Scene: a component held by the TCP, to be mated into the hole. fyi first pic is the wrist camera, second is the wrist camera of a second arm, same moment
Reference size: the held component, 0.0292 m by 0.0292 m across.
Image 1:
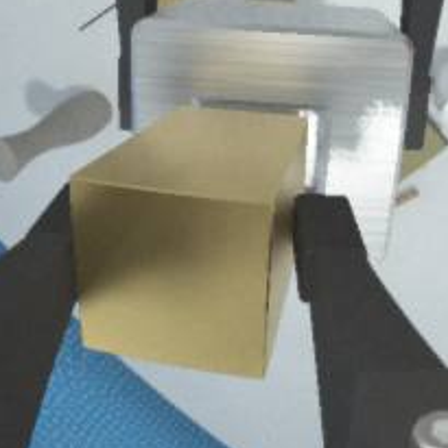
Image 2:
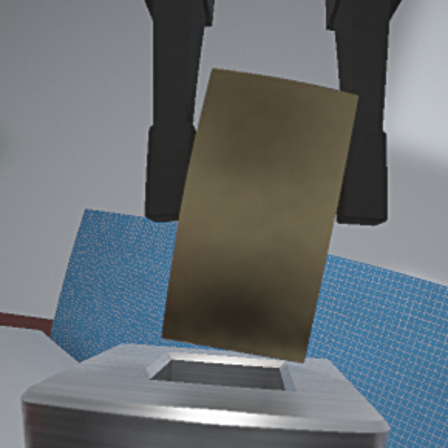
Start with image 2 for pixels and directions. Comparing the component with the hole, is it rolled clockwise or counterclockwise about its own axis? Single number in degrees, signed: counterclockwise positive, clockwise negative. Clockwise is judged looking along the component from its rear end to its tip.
+0.3

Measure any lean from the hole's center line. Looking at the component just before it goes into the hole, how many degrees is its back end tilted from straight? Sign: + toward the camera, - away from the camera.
+6.0°

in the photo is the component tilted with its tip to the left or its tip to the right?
left

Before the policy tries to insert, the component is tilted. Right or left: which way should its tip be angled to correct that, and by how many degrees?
Right, 5.3 degrees

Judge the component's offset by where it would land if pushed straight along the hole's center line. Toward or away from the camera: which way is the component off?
Toward the camera

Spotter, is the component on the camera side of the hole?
Yes

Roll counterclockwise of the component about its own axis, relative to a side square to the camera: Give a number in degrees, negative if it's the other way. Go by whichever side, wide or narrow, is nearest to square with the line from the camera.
-1.1
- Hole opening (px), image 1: [258, 167]
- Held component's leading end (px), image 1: [242, 172]
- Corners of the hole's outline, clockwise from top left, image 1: [198, 104], [325, 113], [315, 225], [197, 216]
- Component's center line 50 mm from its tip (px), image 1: [178, 268]
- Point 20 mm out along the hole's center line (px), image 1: [251, 203]
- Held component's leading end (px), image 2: [236, 335]
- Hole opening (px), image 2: [220, 368]
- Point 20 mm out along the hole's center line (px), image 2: [226, 285]
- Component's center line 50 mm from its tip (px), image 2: [277, 124]
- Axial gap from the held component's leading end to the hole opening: 9 mm
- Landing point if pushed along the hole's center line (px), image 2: [233, 371]
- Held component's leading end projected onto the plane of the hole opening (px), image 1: [245, 158]
